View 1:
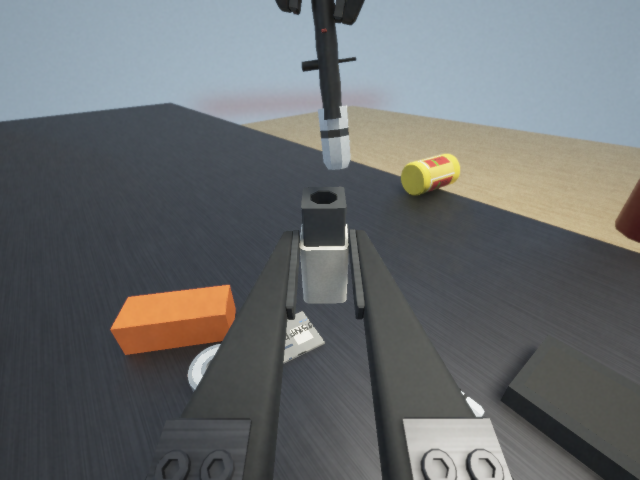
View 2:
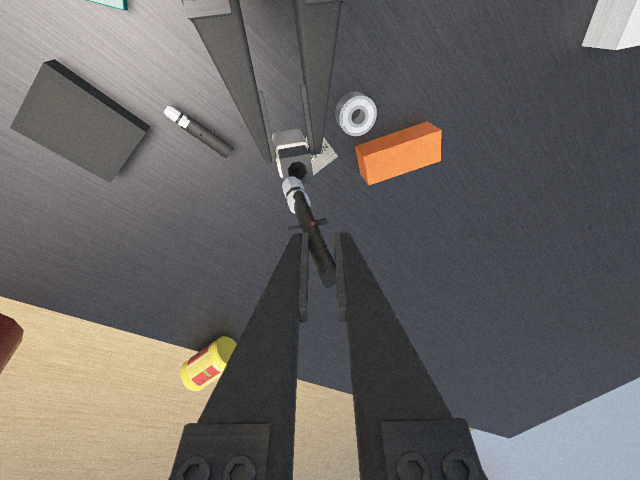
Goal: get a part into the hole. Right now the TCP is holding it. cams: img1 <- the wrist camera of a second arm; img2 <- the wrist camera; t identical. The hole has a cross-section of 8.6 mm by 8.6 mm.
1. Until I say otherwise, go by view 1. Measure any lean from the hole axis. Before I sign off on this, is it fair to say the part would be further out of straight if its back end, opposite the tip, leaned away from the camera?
Yes

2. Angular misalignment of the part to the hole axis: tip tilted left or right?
right

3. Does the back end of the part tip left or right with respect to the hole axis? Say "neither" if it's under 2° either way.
left

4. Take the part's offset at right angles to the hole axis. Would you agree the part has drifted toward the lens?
No

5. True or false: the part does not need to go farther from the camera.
True

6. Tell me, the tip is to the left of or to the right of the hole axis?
right

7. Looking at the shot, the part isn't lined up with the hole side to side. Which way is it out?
Right
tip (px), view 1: (337, 167)
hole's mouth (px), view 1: (323, 197)
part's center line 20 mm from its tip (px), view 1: (331, 98)
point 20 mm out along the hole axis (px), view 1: (322, 138)
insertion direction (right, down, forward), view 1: [0.02, 0.79, 0.61]
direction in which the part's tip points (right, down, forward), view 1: [0.12, 0.91, 0.40]
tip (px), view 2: (290, 182)
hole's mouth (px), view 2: (297, 171)
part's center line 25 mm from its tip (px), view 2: (305, 217)
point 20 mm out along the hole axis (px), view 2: (303, 187)
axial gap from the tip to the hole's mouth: 10.2 mm
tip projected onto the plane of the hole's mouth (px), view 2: (288, 174)
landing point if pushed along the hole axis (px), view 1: (337, 195)
